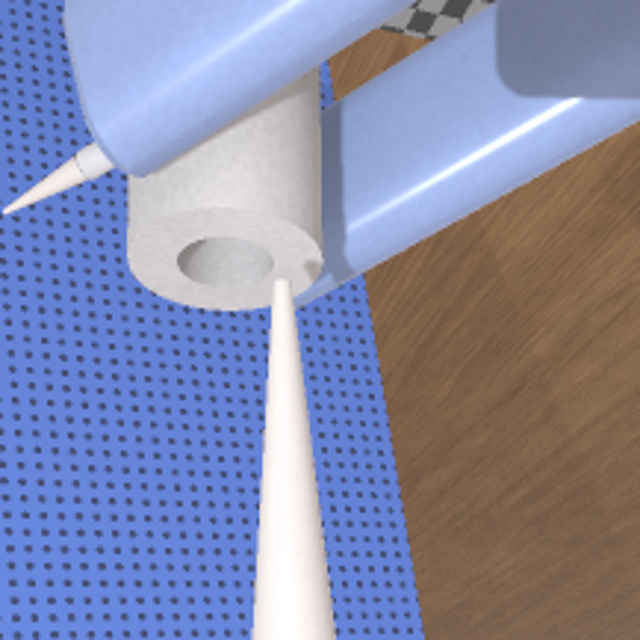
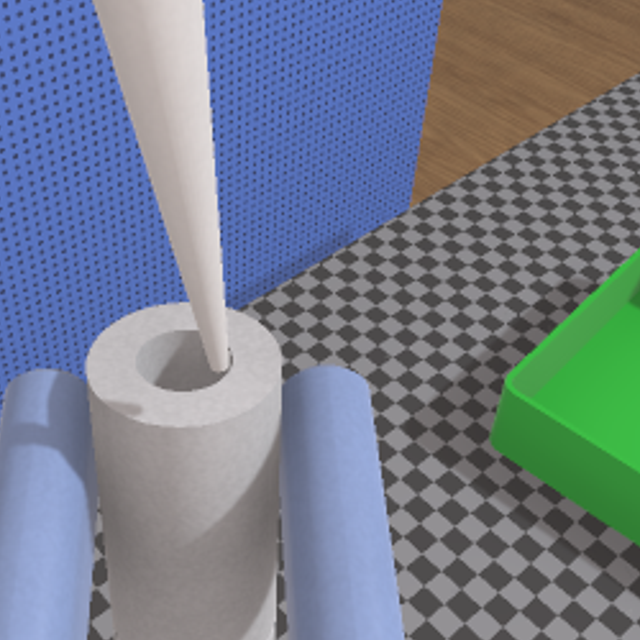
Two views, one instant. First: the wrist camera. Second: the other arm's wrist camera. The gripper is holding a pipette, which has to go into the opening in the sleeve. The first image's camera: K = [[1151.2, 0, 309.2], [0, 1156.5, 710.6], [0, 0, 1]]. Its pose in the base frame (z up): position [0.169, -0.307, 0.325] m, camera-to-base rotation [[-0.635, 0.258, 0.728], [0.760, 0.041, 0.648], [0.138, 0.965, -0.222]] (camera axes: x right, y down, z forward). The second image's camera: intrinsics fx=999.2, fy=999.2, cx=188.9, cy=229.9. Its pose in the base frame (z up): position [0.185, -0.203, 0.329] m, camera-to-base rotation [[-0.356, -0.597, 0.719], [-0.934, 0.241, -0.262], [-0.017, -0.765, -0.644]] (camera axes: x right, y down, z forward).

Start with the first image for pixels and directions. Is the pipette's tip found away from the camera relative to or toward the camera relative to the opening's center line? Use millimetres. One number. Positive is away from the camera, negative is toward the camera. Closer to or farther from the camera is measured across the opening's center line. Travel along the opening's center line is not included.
-8.7

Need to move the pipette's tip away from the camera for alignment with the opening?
yes

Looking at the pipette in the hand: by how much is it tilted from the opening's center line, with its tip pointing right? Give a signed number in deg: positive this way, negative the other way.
-2

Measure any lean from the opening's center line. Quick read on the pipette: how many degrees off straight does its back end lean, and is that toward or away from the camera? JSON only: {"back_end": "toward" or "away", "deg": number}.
{"back_end": "away", "deg": 9}

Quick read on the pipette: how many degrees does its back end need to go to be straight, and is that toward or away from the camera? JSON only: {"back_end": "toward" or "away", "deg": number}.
{"back_end": "toward", "deg": 9}

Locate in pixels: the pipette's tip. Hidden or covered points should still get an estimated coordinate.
(282, 282)

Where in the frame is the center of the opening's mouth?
(225, 263)

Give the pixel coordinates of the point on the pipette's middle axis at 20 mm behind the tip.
(288, 466)

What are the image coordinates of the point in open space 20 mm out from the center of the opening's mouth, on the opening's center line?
(225, 426)

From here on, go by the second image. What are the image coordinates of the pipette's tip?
(220, 366)

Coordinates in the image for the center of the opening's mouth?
(184, 359)

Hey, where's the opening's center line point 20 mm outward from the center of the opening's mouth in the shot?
(178, 211)

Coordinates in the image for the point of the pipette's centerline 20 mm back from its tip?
(187, 196)

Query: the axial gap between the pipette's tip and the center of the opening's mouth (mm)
7.1

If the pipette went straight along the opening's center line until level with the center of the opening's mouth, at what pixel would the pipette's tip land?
(220, 417)

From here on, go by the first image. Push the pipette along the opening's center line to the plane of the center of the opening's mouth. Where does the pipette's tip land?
(281, 222)

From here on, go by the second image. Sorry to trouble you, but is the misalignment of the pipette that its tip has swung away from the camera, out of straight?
No
